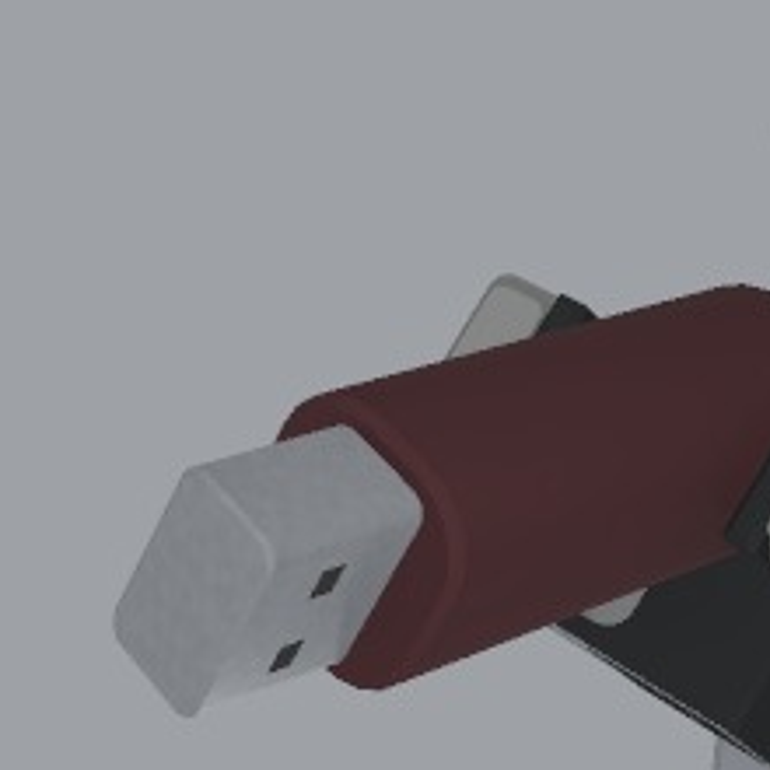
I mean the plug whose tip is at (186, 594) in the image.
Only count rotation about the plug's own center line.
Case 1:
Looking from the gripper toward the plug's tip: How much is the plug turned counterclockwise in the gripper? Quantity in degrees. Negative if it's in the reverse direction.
+16.7

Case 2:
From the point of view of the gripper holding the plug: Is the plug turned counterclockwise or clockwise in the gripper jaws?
counterclockwise

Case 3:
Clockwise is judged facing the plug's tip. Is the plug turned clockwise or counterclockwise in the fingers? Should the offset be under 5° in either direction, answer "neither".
clockwise
